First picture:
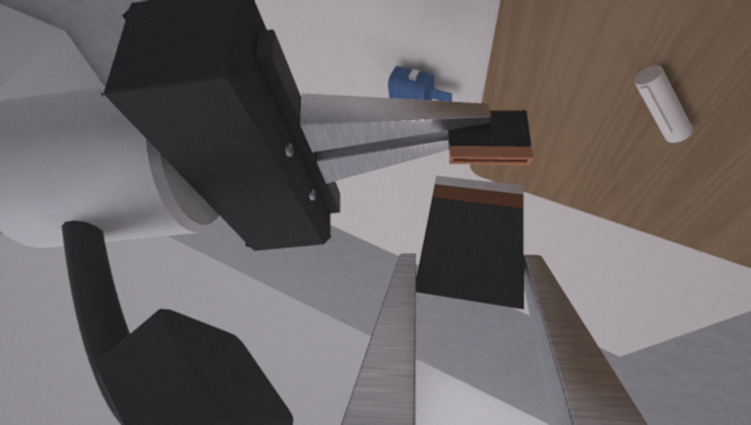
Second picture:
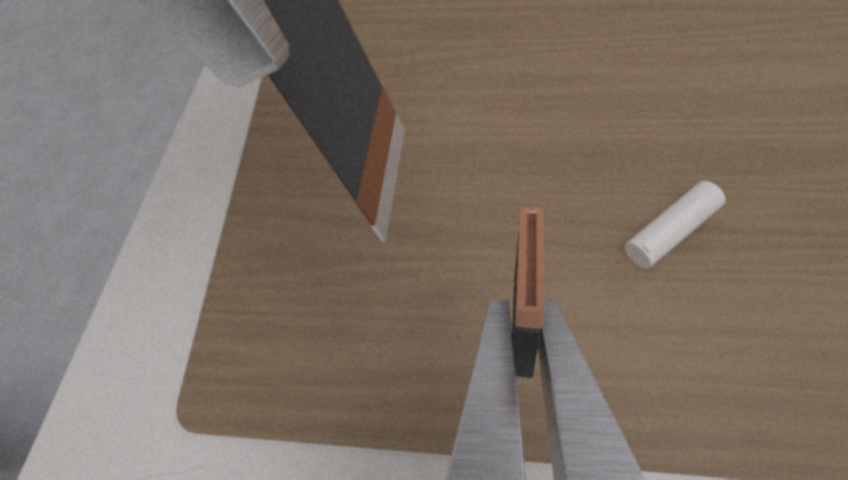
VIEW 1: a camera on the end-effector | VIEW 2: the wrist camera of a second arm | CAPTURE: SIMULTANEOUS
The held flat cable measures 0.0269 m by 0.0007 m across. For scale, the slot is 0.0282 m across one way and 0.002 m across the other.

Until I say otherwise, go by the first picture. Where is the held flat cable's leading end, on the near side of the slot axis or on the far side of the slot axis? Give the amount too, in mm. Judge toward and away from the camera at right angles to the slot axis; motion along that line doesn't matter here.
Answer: near side, 27.1 mm
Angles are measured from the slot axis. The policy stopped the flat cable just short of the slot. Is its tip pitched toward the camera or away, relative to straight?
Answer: Its tip is pitched away from the camera.
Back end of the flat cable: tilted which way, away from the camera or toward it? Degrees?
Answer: Toward the camera, 18°
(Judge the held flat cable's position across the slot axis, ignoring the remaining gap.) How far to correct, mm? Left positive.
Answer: -4.4 mm
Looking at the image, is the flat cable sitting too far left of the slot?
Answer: Yes
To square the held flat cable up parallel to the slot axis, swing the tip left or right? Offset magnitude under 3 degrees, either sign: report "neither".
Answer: left
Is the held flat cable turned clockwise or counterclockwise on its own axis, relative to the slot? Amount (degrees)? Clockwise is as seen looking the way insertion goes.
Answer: counterclockwise, 2 degrees
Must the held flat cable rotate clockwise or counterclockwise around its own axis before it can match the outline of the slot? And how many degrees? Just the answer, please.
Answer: clockwise, 2 degrees
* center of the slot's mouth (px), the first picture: (490, 160)
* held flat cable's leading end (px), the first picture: (479, 181)
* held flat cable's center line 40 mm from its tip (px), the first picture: (469, 284)
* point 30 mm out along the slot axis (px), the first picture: (496, 231)
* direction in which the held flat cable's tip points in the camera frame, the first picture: [0.22, -0.70, 0.68]
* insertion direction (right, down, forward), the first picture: [0.04, -0.89, 0.46]
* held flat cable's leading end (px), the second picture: (394, 180)
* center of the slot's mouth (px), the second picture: (531, 254)
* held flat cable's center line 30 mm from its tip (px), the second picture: (304, 26)
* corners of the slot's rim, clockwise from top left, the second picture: (527, 211), (536, 212), (536, 305), (525, 304)
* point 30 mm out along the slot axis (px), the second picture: (547, 131)
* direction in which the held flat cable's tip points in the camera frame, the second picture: [0.35, 0.60, 0.72]
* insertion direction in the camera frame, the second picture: [0.05, 0.73, 0.68]
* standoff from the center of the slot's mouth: 25.0 mm
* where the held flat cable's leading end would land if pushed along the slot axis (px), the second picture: (404, 278)
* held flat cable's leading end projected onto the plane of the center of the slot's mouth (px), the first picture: (474, 117)
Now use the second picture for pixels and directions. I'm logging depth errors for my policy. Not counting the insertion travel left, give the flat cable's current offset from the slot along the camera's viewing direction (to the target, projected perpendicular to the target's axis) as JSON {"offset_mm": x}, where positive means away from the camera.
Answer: {"offset_mm": -7.8}
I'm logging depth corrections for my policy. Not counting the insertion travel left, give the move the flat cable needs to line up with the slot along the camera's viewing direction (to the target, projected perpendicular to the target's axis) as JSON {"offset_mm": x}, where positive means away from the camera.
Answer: {"offset_mm": 7.8}
